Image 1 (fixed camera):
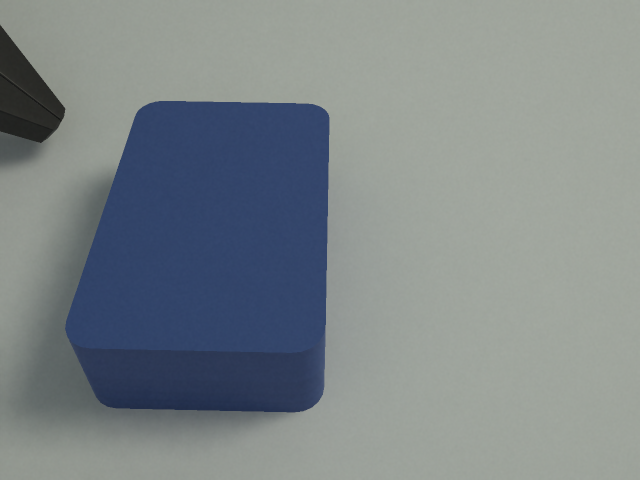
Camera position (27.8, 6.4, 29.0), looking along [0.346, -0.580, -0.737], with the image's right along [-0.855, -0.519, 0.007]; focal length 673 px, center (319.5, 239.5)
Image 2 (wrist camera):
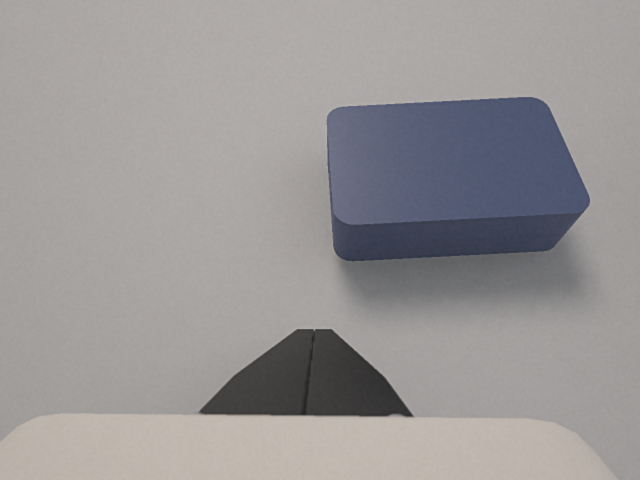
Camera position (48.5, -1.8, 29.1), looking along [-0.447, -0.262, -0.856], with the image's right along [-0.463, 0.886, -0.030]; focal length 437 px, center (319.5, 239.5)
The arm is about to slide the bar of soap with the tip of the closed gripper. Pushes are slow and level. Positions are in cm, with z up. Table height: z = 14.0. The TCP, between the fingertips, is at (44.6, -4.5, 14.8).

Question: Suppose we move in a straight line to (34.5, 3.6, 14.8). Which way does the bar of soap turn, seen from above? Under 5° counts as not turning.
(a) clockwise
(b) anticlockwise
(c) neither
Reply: b

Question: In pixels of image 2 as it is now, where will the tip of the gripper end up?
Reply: (618, 207)

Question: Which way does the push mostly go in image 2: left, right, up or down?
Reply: right

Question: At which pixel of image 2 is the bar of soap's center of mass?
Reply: (441, 177)

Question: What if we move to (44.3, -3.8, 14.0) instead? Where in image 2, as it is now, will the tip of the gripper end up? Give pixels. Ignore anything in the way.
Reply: (336, 348)

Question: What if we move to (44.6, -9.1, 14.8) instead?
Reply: (203, 283)

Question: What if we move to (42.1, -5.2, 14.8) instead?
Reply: (328, 273)

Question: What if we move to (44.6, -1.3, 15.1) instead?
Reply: (404, 382)

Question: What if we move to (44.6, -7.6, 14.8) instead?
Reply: (237, 300)

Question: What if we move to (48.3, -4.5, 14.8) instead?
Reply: (254, 448)
